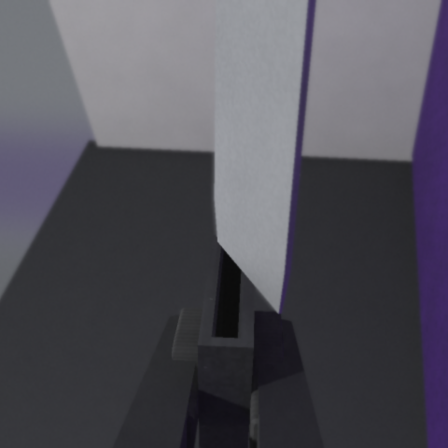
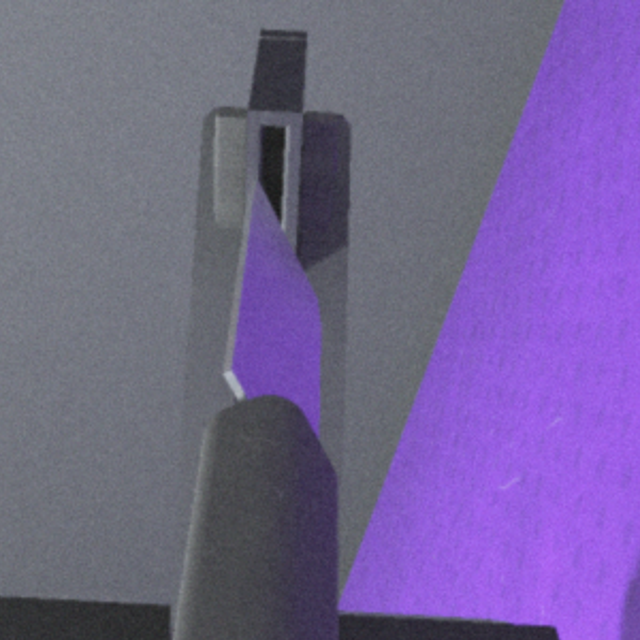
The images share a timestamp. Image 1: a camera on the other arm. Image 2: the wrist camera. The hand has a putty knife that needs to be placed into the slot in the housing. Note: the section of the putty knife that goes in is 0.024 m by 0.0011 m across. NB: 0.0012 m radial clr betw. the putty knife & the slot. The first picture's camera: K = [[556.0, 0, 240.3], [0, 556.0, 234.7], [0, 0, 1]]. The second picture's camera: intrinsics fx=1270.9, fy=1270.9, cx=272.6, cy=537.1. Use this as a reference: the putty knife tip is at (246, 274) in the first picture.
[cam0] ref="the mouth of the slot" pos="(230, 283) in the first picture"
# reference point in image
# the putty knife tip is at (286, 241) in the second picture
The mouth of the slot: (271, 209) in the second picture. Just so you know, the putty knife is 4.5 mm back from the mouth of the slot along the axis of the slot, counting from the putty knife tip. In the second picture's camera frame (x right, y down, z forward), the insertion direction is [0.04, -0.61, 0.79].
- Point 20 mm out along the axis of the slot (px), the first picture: (233, 179)
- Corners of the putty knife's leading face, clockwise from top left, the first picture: (218, 242), (221, 242), (280, 311), (277, 312)
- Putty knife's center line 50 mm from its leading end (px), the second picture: (275, 408)
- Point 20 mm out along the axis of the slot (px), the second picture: (266, 264)
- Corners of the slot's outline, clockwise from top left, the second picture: (263, 126), (286, 128), (279, 286), (257, 285)
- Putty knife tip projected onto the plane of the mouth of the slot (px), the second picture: (287, 229)
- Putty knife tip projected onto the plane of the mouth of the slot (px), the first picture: (245, 295)
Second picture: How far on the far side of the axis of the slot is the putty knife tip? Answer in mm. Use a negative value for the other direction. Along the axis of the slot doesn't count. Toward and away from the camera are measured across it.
3
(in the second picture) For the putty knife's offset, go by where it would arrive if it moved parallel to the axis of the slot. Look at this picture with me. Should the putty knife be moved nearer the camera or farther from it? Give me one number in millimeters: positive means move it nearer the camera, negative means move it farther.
+3 mm
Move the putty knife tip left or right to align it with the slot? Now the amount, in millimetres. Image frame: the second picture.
Left, 3 mm
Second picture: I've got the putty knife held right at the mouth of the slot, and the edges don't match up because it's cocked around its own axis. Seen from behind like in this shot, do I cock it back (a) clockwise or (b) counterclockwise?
a
